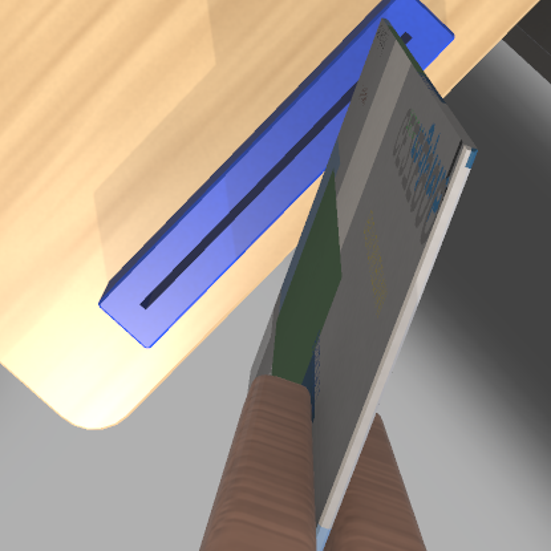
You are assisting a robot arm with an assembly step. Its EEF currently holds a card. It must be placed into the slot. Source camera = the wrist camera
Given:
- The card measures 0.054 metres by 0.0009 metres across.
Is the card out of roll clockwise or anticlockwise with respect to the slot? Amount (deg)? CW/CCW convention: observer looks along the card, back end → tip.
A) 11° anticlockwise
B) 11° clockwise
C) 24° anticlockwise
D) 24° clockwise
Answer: C
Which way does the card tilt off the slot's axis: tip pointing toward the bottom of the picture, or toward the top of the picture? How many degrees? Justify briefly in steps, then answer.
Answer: Tip at (318, 197)
50 mm back along its center line: (319, 329)
If it were straight, that would be at (325, 335)
The difference has a component of 6.2 px toward the top of the picture
At about 9.97 px/mm, that's 6.2 / 9.97 = 0.6 mm
Its back end leans asin(0.6 / 50) = 1° that way, so its tip points toward the bottom of the picture
So: Down, 1°
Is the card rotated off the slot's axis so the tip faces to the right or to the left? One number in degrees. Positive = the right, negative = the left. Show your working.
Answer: Tip at (318, 197)
50 mm back along its center line: (319, 329)
If it were straight, that would be at (325, 335)
The difference has a component of 6.7 px to the left
At about 10.39 px/mm, that's 6.7 / 10.39 = 0.6 mm
Its back end leans asin(0.6 / 50) = 1° that way, so its tip points to the right
So: 1
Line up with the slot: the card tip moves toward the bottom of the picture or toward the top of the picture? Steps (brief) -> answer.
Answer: Tip at (318, 197), slot at (273, 173)
Gap along the axis ≈ 0.3 mm
Pushed straight in, it lands at (317, 197)
Its miss has a component of 24.0 px toward the bottom of the picture
Scale that way ≈ 6.92 px/mm
Offset = 24.0 / 6.92 = 3.5 mm
So: Up
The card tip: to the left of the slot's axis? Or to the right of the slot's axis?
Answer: Right
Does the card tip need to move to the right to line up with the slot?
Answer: No
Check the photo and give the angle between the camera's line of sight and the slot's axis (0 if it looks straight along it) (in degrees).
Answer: 14°
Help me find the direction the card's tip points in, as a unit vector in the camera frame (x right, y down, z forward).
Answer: [0.01, -0.11, 0.99]
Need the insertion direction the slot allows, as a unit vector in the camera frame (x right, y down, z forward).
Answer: [0.00, -0.13, 0.99]
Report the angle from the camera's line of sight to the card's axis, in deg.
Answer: 14°
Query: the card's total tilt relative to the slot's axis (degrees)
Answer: 1°
